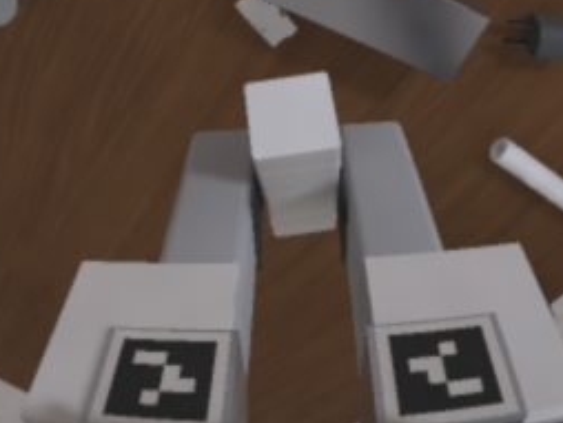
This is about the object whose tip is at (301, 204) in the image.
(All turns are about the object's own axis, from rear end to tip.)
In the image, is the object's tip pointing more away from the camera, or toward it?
Away
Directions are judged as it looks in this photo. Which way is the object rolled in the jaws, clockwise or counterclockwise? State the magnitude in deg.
Counterclockwise, 5.4°
